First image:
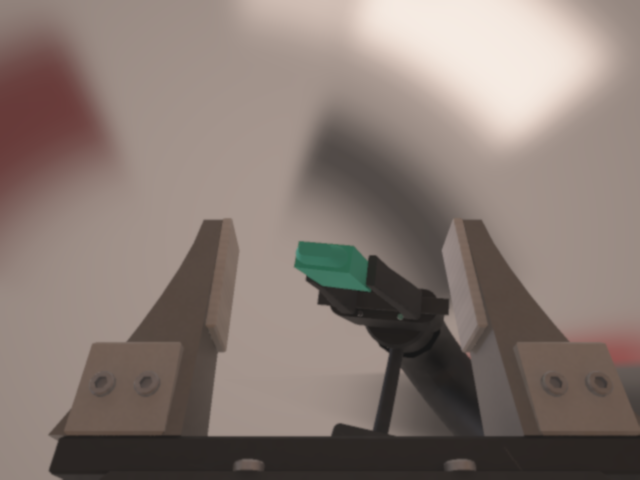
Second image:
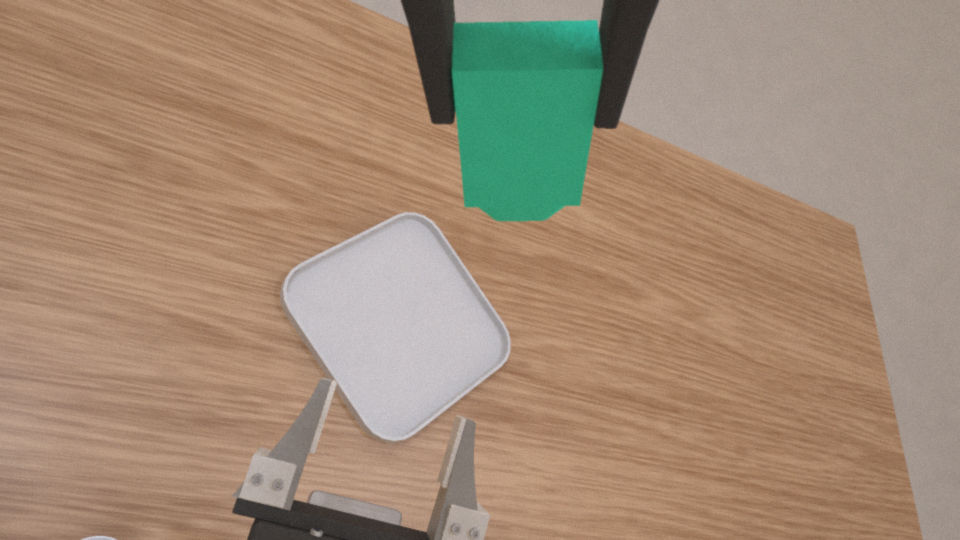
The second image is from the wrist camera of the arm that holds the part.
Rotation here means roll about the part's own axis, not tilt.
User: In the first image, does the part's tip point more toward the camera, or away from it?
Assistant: Toward

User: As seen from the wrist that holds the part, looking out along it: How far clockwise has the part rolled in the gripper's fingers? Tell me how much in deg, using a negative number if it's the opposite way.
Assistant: -3
